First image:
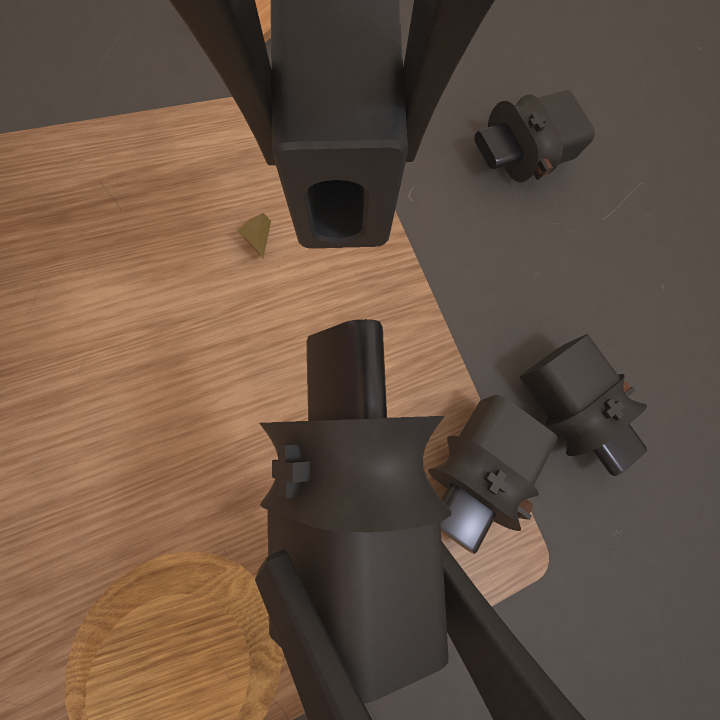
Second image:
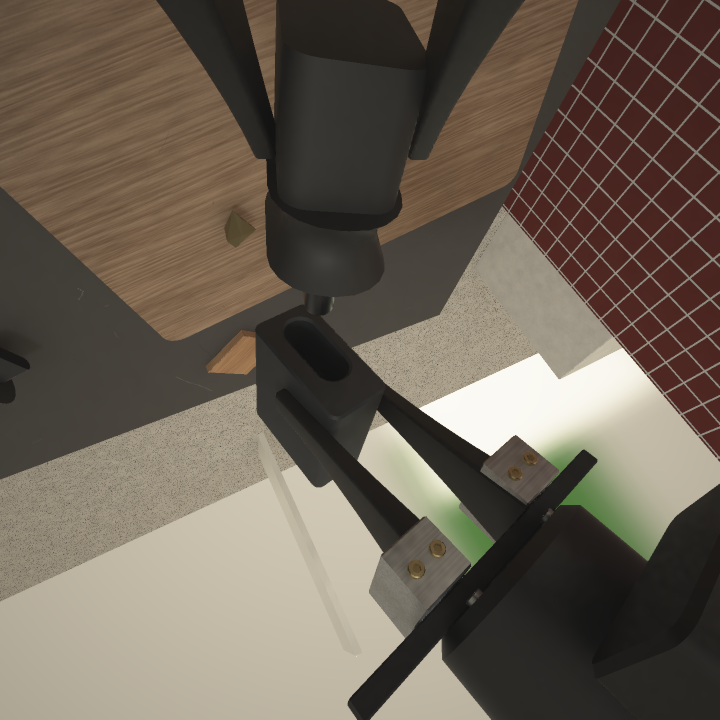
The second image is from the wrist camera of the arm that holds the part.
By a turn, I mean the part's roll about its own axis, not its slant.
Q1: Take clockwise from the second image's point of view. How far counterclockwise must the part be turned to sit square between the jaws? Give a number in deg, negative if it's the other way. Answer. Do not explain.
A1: -7
